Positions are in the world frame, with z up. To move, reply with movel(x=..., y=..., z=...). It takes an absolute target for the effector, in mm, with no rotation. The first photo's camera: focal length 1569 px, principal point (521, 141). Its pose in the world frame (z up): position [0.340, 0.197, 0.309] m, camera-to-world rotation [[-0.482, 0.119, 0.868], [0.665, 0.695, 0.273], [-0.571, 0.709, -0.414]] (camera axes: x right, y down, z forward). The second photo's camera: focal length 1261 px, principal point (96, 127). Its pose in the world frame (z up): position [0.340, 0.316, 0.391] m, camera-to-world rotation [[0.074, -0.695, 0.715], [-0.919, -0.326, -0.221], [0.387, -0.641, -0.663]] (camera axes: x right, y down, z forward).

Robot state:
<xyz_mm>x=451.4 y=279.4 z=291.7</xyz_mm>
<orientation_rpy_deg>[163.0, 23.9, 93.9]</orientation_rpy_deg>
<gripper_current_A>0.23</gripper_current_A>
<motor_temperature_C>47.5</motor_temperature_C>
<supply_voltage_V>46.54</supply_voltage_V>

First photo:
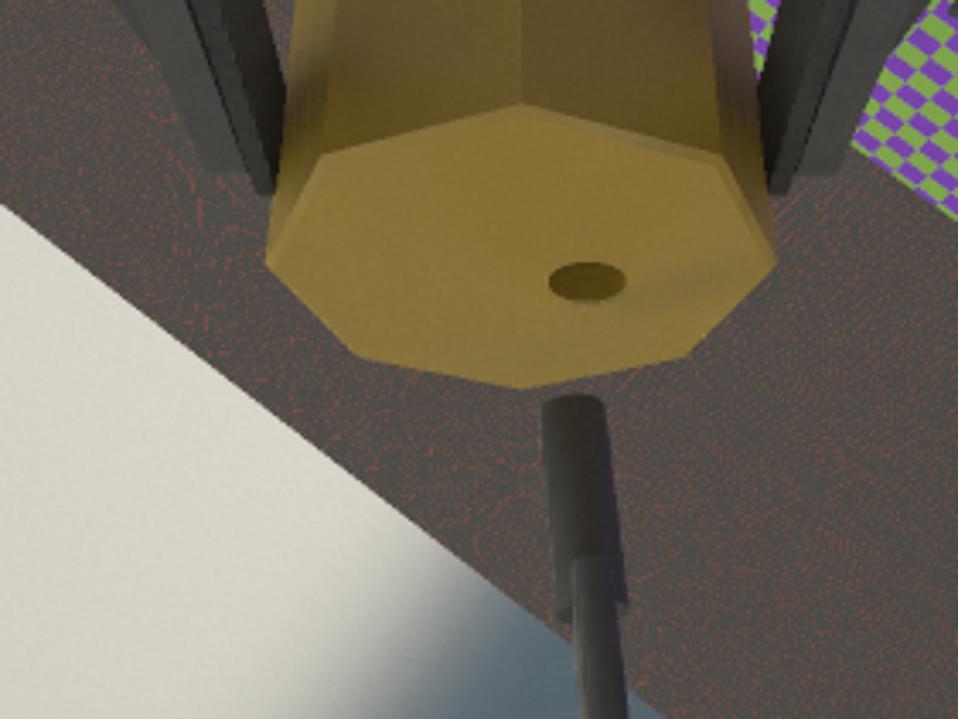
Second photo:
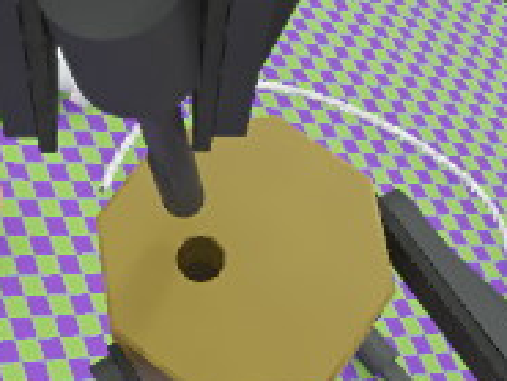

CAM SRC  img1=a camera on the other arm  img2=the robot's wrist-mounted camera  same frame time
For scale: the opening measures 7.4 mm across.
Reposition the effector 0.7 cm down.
movel(x=451.4, y=279.4, z=284.7)
